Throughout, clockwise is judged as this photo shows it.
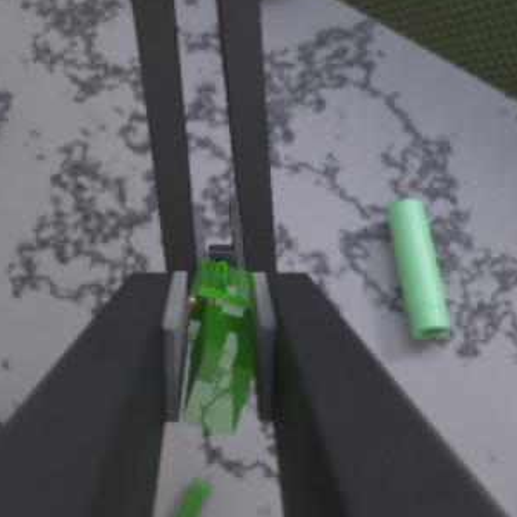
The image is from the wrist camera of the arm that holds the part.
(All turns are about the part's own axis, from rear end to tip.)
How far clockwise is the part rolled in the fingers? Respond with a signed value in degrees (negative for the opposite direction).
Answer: 17
